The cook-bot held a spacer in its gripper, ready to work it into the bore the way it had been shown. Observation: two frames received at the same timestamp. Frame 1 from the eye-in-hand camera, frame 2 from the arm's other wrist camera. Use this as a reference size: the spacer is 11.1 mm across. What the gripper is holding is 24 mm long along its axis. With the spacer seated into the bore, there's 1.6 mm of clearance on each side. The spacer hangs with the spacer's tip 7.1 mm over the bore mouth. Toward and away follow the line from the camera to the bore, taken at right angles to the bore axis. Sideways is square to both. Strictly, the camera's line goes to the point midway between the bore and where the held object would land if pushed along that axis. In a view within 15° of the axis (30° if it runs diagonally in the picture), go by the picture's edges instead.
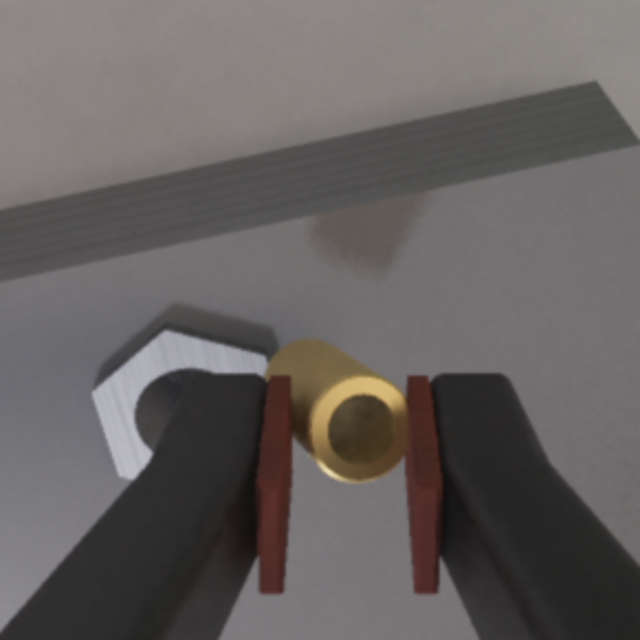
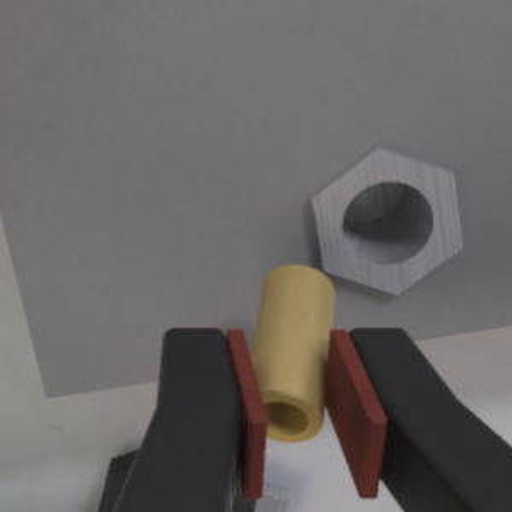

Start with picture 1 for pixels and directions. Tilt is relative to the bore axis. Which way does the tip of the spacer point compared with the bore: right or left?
Left
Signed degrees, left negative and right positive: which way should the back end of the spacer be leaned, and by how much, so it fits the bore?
-11°
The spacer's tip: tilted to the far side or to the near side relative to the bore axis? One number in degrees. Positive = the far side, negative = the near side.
22
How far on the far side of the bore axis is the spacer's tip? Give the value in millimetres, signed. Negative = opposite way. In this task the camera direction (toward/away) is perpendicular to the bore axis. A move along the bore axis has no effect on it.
-9
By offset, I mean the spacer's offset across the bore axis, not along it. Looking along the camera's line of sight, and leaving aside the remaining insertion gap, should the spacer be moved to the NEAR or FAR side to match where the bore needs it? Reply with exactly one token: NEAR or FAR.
FAR
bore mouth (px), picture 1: (191, 417)
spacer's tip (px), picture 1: (308, 385)
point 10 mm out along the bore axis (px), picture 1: (186, 464)
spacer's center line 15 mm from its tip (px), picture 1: (339, 410)
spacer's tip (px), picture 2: (298, 290)
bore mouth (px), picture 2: (387, 223)
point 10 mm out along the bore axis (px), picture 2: (403, 249)
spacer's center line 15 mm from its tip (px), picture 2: (288, 365)
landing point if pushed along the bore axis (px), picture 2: (291, 271)
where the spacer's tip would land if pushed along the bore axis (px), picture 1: (306, 354)
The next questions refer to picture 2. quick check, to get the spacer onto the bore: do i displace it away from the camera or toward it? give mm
toward the camera, 1 mm
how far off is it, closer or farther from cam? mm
farther, 1 mm
